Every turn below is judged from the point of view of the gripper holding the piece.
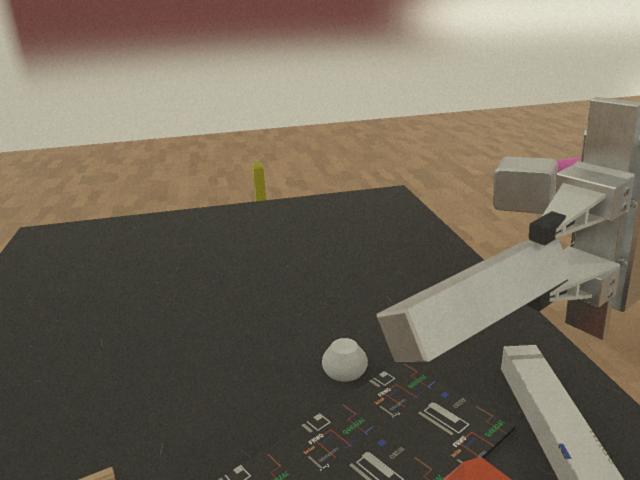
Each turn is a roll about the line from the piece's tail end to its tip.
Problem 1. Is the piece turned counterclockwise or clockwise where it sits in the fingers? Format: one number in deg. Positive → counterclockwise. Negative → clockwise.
-32
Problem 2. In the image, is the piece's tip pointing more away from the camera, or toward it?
toward
